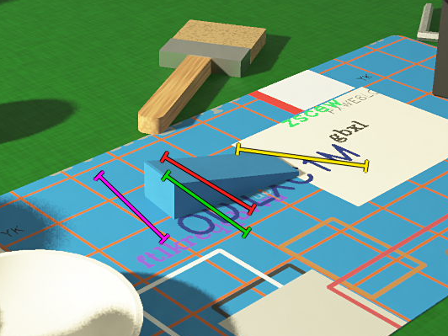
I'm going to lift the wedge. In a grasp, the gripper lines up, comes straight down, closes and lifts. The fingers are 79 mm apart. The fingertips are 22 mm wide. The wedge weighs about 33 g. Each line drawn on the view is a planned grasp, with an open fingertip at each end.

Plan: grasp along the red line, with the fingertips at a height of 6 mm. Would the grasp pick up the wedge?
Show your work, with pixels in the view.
Open fingertips: [164, 156] and [252, 209]
Way in: clear.
The fingers overlap it by 13 mm from their tips.
Width at the pads: 32 mm
Once gripped, the pads press on it head-on.
Weight: about 33 g
Center of mass: [207, 179], 0 mm horizontally from the middle of where it's gripped
The pads can hold that.
Answer: Yes
